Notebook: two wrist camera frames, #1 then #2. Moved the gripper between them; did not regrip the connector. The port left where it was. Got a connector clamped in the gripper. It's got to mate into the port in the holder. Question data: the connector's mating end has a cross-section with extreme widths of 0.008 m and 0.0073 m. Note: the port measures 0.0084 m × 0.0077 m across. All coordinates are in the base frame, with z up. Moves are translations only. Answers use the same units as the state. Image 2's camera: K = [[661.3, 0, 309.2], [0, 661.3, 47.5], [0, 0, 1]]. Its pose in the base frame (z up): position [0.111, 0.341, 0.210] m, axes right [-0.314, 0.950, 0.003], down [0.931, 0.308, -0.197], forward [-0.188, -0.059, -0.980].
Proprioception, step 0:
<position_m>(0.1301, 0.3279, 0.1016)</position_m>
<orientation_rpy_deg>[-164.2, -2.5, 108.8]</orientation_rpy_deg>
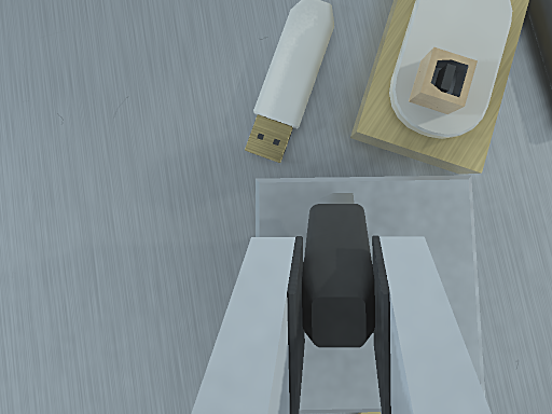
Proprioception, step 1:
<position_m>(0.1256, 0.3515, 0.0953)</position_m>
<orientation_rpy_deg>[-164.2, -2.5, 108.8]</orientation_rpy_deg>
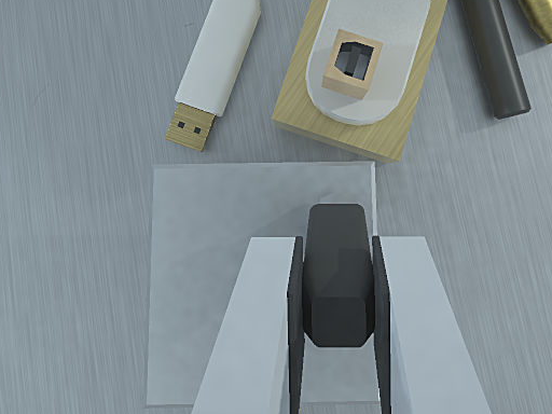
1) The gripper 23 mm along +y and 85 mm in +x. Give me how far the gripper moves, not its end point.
(0.0850, 0.0230, 0.0000)

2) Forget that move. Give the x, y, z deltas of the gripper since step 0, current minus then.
(-0.0045, 0.0236, -0.0063)

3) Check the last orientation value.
[-164.2, -2.5, 108.8]
